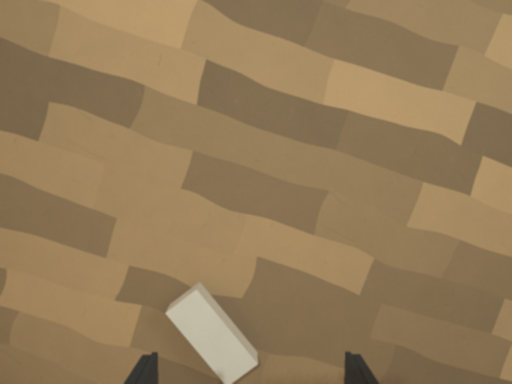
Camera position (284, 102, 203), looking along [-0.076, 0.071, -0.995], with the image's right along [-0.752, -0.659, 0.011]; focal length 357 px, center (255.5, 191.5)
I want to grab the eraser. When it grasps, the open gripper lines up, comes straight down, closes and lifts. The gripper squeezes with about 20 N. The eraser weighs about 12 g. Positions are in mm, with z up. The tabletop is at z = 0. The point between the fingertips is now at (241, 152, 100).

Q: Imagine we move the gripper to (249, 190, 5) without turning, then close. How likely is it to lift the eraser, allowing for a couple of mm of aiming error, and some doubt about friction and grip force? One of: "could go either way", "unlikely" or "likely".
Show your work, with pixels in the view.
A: Open fingertips: (147, 310) and (246, 310)
Their height above the table: 5 mm
Way in: clear.
The fingers overlap it by 8 mm from their tips.
Width at the pads: 33 mm
Once gripped, the pads press on it about 5° from head-on.
Weight: about 12 g
Center of mass: (213, 333), 17 mm horizontally from the middle of where it's gripped
The pads can hold that.
Answer: likely

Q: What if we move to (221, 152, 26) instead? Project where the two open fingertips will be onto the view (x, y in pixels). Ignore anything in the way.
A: (225, 308) and (335, 308)

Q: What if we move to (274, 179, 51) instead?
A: (88, 303) and (218, 302)

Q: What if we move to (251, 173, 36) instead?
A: (148, 310) and (265, 310)

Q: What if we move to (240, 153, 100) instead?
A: (157, 375) and (342, 374)

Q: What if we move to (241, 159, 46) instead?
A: (179, 311) and (303, 310)

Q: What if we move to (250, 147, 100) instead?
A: (143, 339) and (330, 339)
